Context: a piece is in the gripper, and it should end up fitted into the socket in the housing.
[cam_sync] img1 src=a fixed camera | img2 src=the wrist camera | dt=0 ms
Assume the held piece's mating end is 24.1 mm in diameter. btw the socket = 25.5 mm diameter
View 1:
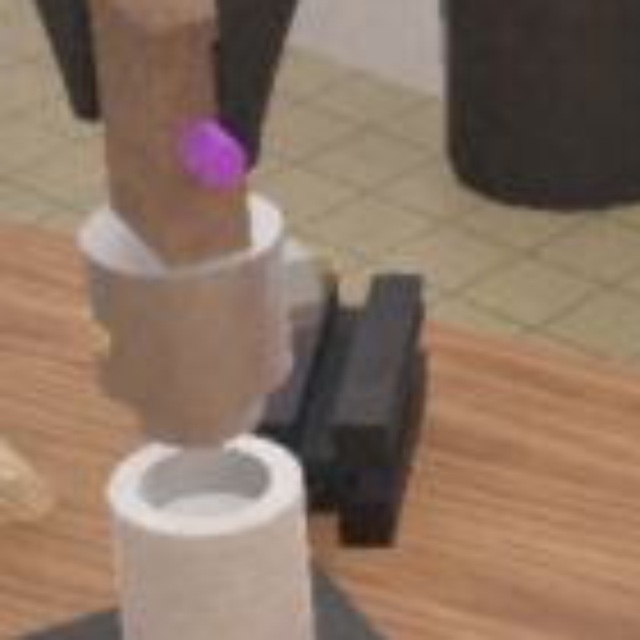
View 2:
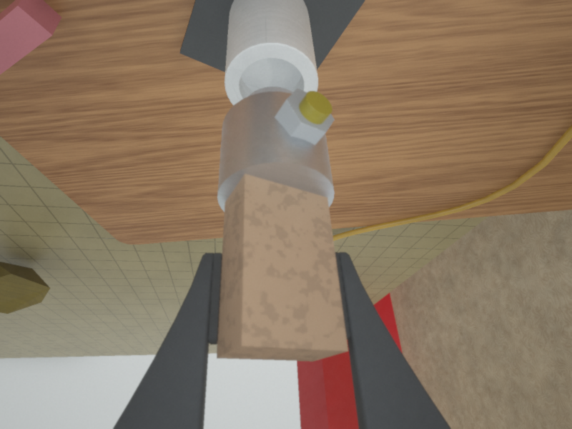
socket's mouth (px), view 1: (204, 481)
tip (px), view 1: (198, 417)
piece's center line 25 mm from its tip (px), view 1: (187, 298)
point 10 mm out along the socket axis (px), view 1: (200, 435)
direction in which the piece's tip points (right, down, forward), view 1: [0.05, 0.88, 0.48]
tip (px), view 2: (272, 112)
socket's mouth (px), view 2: (271, 87)
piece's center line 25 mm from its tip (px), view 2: (274, 165)
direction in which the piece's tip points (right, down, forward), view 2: [-0.05, -0.86, 0.51]
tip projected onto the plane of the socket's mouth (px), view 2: (271, 87)
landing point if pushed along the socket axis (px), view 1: (204, 481)
